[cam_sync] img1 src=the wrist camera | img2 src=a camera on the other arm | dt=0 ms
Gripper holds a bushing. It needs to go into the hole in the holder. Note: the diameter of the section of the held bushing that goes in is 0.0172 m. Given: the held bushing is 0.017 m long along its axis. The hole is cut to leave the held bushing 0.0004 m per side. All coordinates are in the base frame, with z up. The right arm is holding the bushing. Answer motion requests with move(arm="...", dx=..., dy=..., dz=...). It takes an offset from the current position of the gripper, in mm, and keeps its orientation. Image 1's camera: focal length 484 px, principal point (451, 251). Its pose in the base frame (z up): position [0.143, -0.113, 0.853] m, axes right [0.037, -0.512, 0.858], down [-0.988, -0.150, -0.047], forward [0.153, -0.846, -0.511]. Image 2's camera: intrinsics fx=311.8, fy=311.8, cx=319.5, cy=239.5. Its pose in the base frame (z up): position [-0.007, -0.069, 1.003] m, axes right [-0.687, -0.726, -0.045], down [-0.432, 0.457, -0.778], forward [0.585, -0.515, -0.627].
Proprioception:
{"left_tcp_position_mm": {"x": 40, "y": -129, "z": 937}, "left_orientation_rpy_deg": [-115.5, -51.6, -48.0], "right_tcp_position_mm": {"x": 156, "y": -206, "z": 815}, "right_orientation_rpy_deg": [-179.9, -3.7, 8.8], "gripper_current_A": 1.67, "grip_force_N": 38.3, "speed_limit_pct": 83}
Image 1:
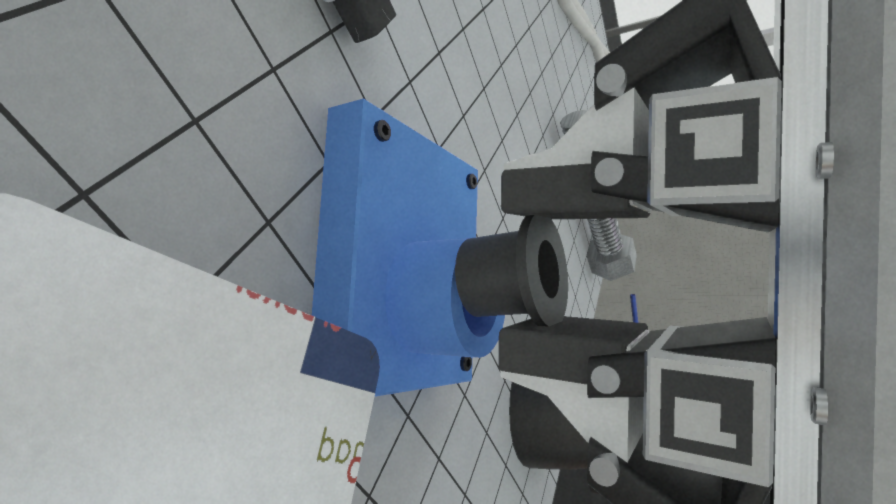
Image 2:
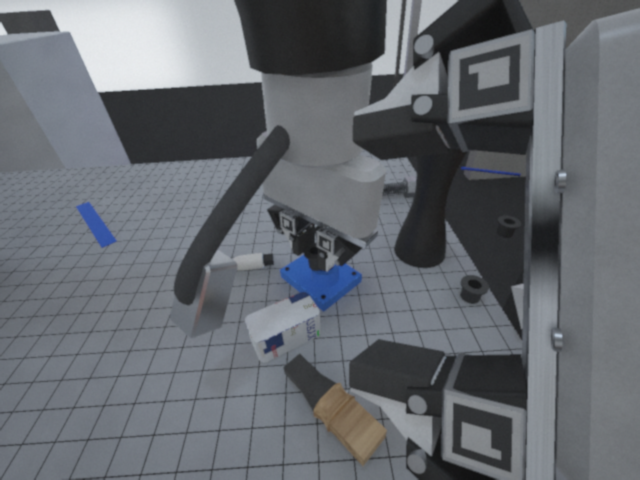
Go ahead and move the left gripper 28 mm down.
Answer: move(arm="left", dx=0, dy=0, dz=-28)
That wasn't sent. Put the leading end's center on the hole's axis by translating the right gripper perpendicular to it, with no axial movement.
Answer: move(arm="right", dx=-4, dy=-5, dz=0)
